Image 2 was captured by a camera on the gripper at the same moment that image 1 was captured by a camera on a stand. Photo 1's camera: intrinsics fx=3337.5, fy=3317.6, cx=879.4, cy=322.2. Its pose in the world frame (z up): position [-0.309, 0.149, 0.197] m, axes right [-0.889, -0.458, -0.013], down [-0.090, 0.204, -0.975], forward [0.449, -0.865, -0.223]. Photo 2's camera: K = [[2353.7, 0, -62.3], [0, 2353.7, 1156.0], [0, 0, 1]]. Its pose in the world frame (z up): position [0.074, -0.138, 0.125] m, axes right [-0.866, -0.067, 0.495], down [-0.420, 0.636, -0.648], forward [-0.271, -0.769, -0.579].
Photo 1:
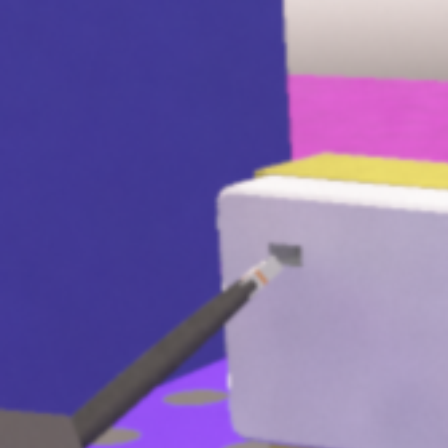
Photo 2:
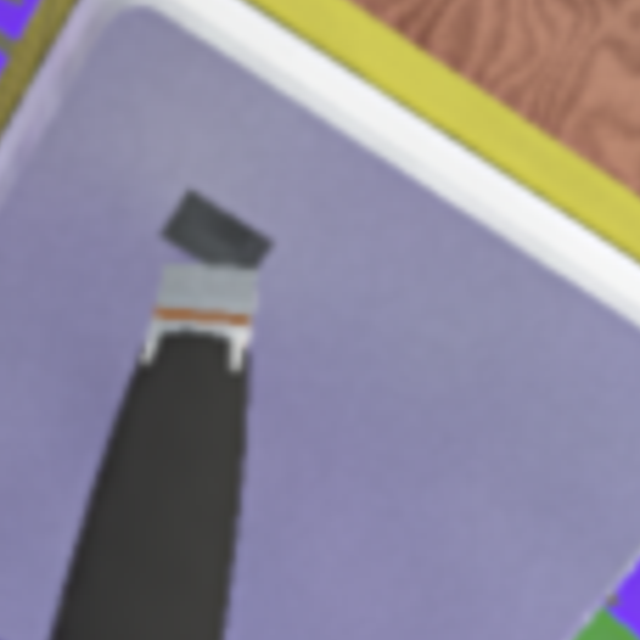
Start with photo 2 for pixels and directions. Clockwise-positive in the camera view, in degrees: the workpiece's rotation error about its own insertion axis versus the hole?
-30°
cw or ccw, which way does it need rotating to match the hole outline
cw
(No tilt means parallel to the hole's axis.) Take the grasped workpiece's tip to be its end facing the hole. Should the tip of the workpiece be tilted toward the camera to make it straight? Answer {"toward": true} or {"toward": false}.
{"toward": false}
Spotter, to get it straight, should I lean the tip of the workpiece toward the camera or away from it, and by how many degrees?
Away from the camera, 15°
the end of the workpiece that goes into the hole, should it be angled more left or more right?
left
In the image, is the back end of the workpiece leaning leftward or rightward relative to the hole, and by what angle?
Leftward, 9°
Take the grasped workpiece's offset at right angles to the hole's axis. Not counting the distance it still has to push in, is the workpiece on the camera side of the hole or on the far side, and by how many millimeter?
On the far side, 1.2 mm.
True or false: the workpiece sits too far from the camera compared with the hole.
True
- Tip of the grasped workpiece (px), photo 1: (268, 268)
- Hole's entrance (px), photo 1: (285, 255)
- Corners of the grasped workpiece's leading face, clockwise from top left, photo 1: (252, 268), (274, 254), (284, 268), (262, 281)
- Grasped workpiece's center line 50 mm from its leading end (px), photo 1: (95, 418)
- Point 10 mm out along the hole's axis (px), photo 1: (249, 265)
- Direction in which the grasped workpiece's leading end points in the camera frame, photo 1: [0.41, -0.49, 0.77]
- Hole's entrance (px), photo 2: (216, 239)
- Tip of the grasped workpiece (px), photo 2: (210, 283)
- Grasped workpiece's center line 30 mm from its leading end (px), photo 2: (147, 588)
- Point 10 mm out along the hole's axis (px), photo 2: (220, 290)
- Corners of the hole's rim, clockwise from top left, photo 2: (188, 187), (275, 242), (244, 289), (158, 235)
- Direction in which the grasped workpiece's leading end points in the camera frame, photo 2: [0.19, -0.81, 0.55]
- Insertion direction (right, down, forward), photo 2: [0.07, -0.64, 0.77]
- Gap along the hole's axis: 5.2 mm
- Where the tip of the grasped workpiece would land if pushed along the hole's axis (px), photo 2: (208, 257)
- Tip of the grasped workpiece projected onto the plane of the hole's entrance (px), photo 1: (286, 262)
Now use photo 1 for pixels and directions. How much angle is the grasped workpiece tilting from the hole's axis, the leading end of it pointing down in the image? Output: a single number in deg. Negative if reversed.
-17
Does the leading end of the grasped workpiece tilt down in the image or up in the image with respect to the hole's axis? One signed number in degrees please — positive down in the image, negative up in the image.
-17
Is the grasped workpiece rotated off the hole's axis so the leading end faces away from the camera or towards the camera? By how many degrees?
Towards, 4°
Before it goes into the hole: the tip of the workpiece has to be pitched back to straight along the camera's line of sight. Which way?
Away from the lens
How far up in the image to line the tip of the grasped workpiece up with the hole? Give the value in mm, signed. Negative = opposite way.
1.3
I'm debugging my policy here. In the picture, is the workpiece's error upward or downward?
Downward
